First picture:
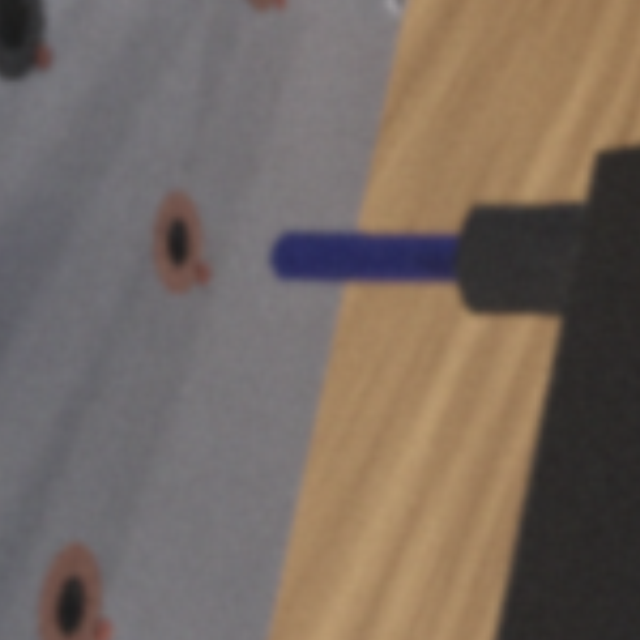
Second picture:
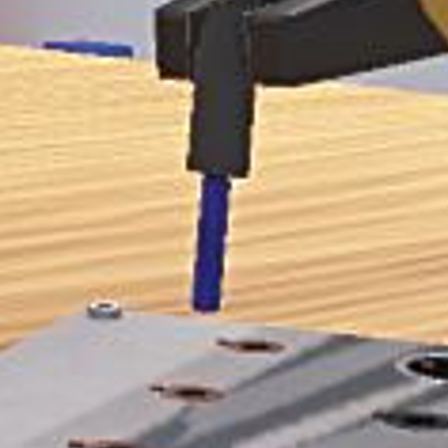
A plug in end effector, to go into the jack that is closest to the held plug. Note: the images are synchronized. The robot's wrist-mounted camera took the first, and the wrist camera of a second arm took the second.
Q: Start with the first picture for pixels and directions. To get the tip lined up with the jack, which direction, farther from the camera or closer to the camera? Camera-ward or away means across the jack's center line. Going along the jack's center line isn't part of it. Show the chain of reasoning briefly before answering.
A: The first picture: tip at (278, 256), jack at (177, 242)
The second picture: tip at (205, 312), jack at (191, 393)
Let g be the gap along the axis, d the offset away from the first picture's camera, and s the offset downward in the first picture
s ≈ 1.8 mm
In the first picture it looks 7.9 mm out along the axis: 0.88 g + 0.47 d = 7.9
In the second picture it looks 1.7 mm across the axis (right is positive): -0.96 d - 0.28 s = 1.7
Solving: g = 10.2 mm, d = -2.3 mm
Final answer: farther

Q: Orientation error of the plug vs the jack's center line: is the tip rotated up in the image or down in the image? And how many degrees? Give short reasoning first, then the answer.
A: Tip at (278, 256)
20 mm back along its center line: (502, 258)
If it were straight, that would be at (512, 237)
The difference has a component of 20.0 px down in the image
At about 13.16 px/mm, that's 20.0 / 13.16 = 1.5 mm
Its rear end leans asin(1.5 / 20) = 4° that way, so its tip points up in the image
Final answer: up, 4°

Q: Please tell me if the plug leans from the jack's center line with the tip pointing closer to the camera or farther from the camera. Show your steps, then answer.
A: If it were straight, the plug would be seen about 65° from end-on
It's seen about 59° from end-on
Its rear end leans 65 - 59 = 6° closer to the camera, so its tip points farther from the camera
Final answer: farther
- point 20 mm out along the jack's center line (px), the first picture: (402, 223)
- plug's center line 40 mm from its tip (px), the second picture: (231, 11)
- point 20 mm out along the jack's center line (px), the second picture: (193, 239)
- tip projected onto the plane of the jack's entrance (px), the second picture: (204, 389)
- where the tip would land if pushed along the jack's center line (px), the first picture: (164, 265)
